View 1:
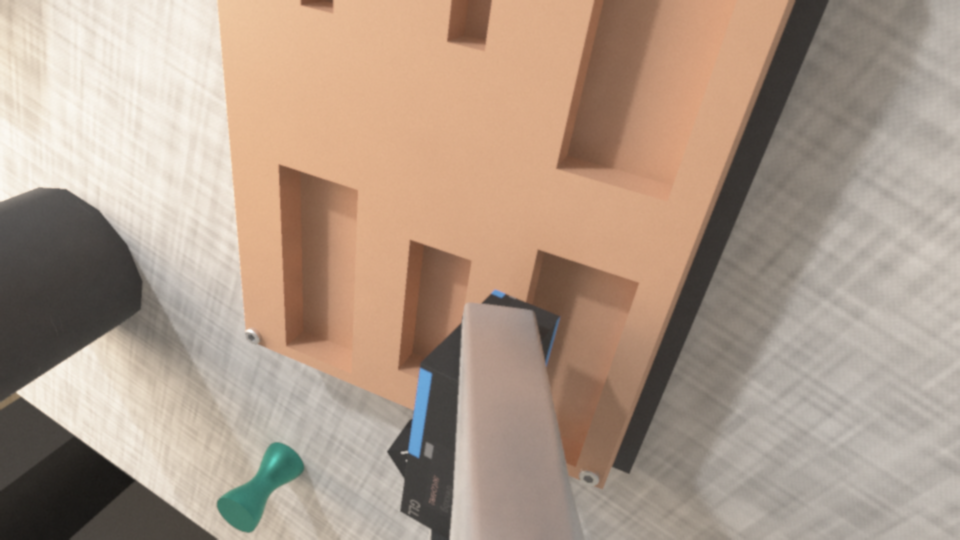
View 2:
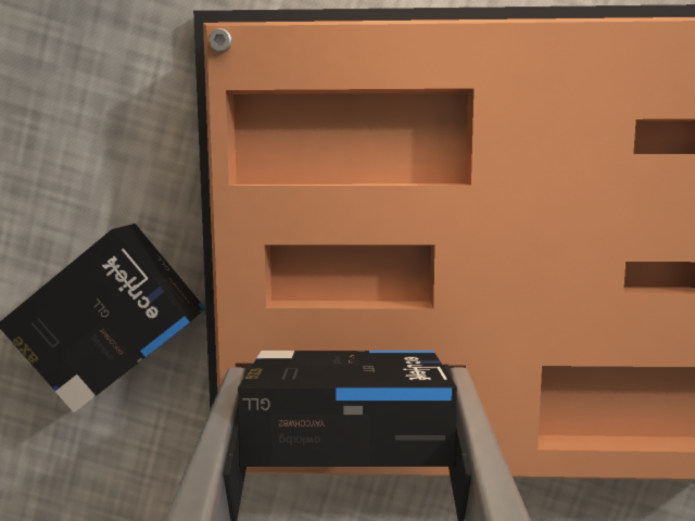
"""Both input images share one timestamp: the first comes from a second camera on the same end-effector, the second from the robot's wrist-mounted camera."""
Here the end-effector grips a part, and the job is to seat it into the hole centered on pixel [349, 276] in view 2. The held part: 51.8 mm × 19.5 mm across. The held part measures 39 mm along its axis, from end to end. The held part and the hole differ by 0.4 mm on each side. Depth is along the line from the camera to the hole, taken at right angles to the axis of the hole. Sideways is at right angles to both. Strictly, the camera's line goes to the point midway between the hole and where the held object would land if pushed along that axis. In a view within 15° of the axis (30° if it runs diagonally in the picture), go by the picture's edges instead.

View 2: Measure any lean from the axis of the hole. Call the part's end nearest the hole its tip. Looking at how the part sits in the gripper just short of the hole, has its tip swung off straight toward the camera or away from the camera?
Its tip has swung 5° away from the camera.
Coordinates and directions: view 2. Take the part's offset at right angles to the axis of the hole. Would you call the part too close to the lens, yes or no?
No
